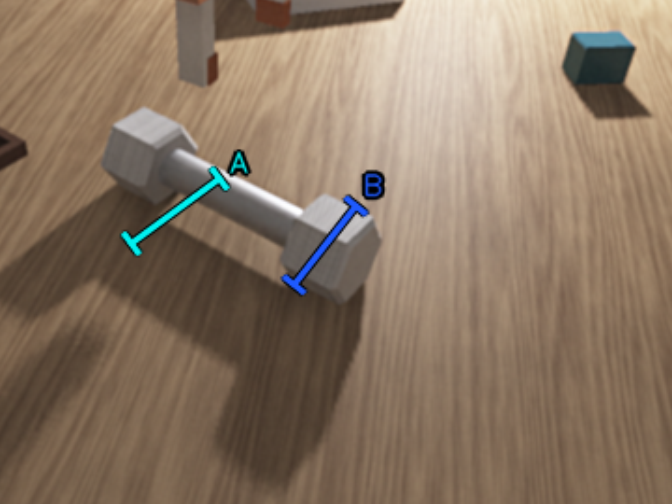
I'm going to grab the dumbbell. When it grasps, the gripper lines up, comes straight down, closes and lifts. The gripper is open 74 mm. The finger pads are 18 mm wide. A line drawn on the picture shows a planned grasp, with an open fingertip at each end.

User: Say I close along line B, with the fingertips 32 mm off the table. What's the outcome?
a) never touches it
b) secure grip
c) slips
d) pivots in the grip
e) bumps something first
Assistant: c
